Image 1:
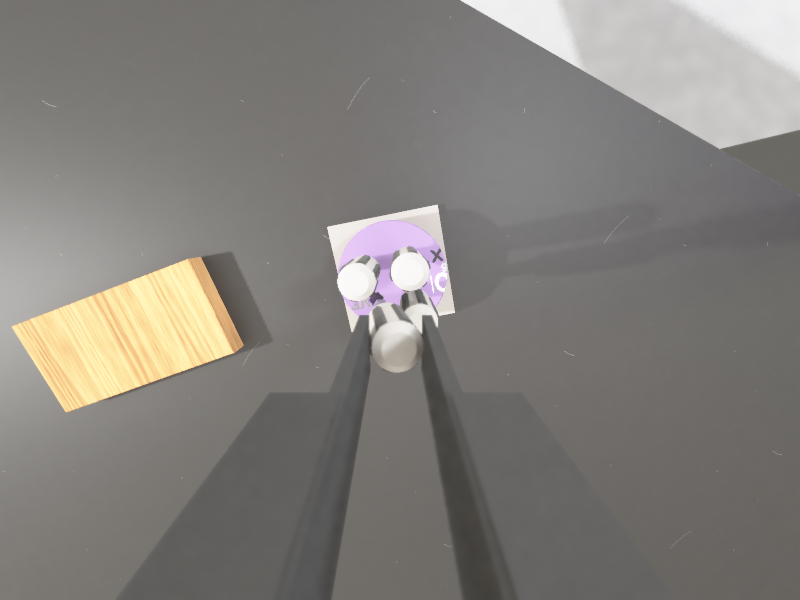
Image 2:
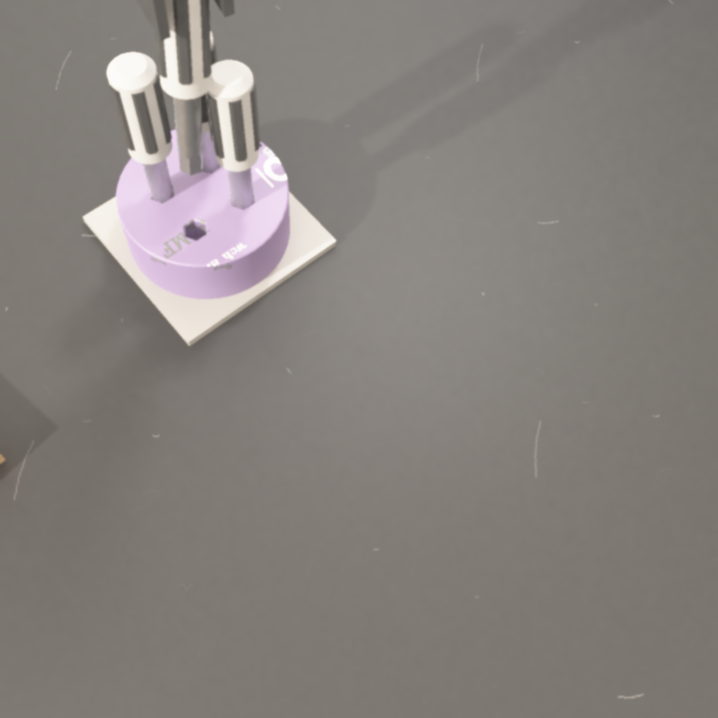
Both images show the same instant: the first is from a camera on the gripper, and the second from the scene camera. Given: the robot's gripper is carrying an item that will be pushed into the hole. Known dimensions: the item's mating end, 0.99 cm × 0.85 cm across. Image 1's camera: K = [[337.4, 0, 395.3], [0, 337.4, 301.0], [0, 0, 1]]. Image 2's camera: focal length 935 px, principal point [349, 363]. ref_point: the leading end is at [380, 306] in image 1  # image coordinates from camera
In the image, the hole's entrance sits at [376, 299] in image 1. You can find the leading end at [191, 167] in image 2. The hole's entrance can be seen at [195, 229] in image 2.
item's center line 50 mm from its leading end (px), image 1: [388, 324]
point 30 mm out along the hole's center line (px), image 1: [373, 309]
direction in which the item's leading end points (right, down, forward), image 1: [-0.11, -0.14, 0.98]
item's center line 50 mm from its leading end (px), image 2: [185, 66]
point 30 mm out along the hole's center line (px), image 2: [186, 187]
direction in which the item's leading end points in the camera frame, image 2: [-0.10, 0.53, 0.84]
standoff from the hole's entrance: 36.0 mm
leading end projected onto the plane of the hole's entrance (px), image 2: [201, 219]
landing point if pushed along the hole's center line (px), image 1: [383, 294]
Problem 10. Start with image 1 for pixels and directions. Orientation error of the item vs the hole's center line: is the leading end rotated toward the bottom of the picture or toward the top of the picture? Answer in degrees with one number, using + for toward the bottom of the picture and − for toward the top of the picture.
4
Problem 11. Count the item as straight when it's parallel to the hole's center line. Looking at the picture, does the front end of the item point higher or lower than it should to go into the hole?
lower
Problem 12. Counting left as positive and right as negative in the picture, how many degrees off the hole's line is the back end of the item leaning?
-6°
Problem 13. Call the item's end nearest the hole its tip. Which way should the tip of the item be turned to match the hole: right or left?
Right
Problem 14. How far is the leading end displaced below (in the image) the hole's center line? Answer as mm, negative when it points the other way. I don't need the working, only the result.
-3.4
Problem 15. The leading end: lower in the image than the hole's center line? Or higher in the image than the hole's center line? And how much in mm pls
higher, 3.4 mm
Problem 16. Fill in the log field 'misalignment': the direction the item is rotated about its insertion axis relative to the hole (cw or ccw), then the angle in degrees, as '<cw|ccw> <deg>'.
cw 11
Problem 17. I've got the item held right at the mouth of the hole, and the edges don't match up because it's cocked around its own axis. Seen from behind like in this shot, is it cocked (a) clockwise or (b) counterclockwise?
a
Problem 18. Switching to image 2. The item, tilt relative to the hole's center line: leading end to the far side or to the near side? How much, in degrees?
near side, 6°
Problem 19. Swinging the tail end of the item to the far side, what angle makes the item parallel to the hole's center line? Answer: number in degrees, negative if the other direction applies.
-6
